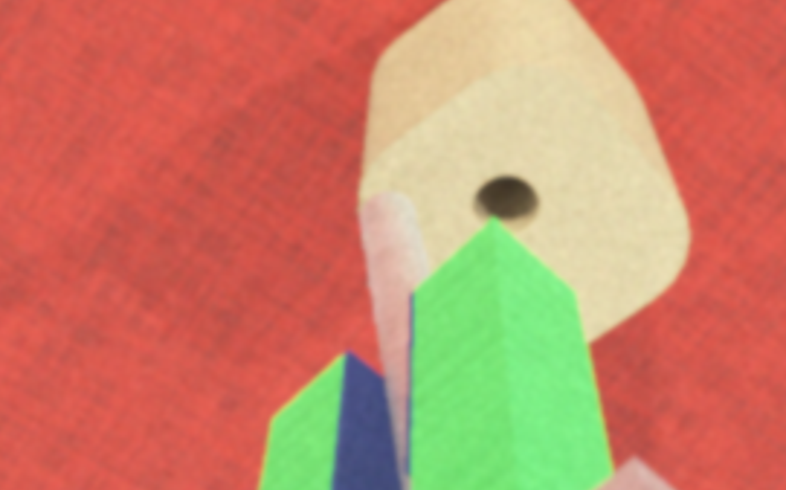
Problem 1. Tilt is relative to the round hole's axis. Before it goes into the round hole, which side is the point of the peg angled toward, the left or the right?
It's angled toward the left.
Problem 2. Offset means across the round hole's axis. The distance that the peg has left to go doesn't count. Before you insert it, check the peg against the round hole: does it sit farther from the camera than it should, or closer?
Closer
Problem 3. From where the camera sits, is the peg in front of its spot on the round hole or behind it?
in front
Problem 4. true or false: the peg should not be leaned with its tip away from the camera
true
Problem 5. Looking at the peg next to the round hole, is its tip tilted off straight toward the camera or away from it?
Its tip is tilted off away from the camera.
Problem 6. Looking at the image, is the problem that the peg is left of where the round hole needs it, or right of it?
It's left of it.
